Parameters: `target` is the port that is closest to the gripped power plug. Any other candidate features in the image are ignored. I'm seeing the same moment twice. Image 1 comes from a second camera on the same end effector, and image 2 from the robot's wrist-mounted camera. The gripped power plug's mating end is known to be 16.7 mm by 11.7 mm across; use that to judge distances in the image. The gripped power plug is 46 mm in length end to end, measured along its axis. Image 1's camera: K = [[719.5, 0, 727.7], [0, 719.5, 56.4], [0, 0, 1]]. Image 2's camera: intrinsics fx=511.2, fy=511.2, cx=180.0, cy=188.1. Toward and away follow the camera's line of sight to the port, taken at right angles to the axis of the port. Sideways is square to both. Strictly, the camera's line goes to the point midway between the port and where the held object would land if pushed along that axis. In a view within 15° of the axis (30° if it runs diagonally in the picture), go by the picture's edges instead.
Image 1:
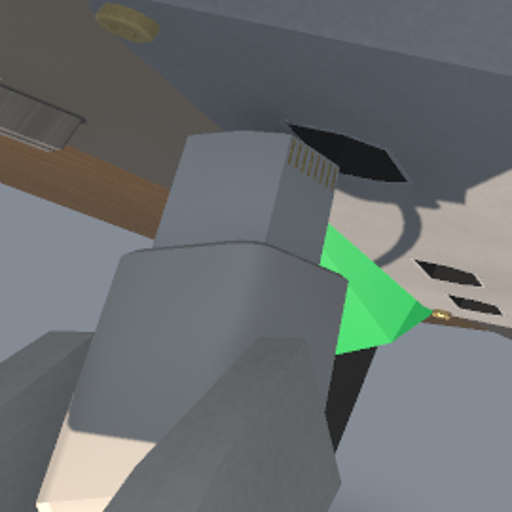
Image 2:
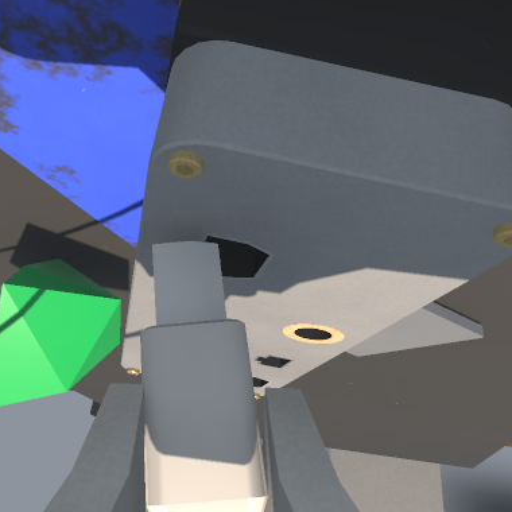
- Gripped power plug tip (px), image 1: x=274, y=154
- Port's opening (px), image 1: x=353, y=157
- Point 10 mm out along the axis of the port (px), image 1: x=321, y=225
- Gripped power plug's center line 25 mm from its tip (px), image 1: x=224, y=350
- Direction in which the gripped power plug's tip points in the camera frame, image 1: [-0.07, -0.87, 0.50]
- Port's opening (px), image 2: x=230, y=260
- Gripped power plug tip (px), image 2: x=187, y=257
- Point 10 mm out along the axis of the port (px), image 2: x=224, y=308
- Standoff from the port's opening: 3 mm
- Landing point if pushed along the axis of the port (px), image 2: x=189, y=245
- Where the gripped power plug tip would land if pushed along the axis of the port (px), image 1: x=284, y=137

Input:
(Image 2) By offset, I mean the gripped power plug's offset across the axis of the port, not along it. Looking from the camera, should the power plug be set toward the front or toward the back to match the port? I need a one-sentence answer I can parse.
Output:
It should be set toward the back.

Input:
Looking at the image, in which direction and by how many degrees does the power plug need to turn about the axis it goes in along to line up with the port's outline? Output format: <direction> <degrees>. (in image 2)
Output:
clockwise 11

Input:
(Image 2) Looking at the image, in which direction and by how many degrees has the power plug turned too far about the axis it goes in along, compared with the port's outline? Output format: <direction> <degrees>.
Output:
counterclockwise 11

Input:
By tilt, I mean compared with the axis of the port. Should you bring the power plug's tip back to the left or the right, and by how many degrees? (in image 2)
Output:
The right, 14°

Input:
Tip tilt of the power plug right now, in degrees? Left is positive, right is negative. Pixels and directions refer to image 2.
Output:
+14°

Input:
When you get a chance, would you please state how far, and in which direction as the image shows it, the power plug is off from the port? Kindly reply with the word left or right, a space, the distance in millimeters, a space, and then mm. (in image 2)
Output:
left 8 mm

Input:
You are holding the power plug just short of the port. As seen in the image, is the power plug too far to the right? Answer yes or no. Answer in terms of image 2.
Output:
No

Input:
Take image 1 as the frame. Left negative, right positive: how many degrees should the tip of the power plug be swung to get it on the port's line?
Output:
12°

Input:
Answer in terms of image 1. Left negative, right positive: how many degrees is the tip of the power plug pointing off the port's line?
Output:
-12°
